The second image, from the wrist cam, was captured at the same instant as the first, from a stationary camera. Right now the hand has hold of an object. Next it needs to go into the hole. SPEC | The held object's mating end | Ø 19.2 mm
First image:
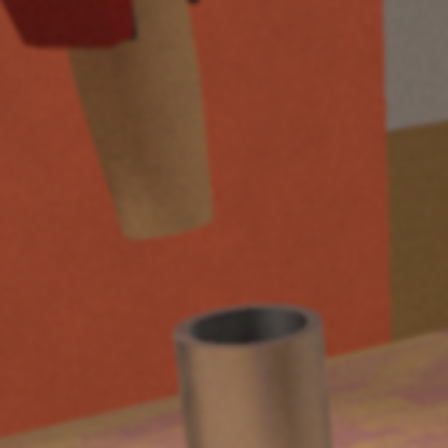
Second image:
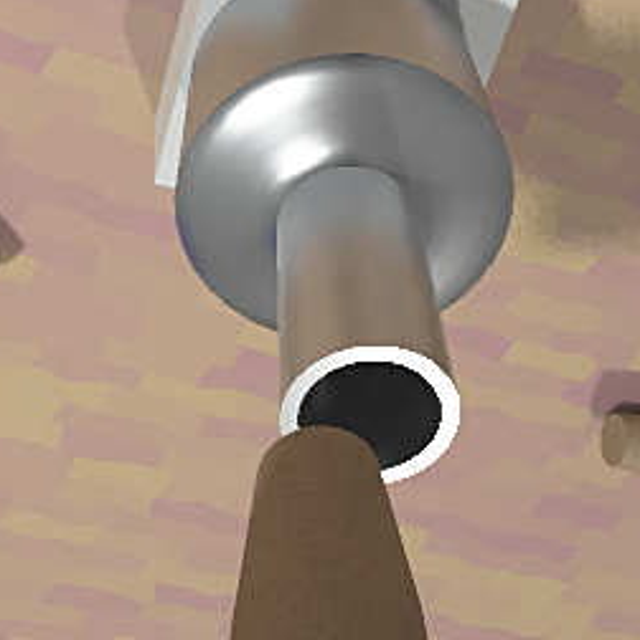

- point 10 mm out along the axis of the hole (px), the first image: [241, 266]
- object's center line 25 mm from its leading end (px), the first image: [135, 68]
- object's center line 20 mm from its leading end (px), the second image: [326, 612]
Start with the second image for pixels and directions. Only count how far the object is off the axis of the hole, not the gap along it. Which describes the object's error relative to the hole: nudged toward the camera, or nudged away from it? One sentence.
It's nudged toward the camera.
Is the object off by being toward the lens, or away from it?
Toward the lens, 9 mm.
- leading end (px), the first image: [168, 226]
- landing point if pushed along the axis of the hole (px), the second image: [312, 371]
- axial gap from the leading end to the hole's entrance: 18 mm
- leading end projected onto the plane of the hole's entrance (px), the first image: [181, 337]
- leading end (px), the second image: [318, 478]
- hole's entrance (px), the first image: [247, 325]
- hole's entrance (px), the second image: [370, 417]
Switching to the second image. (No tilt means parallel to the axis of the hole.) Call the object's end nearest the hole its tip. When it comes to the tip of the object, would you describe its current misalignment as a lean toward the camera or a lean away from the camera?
Away
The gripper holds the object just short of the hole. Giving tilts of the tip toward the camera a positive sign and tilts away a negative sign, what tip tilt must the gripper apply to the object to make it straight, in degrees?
+6°
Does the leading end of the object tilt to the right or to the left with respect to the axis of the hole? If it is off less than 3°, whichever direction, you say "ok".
ok
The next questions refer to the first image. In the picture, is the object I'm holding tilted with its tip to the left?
No
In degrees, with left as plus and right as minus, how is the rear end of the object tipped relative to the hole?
+6°
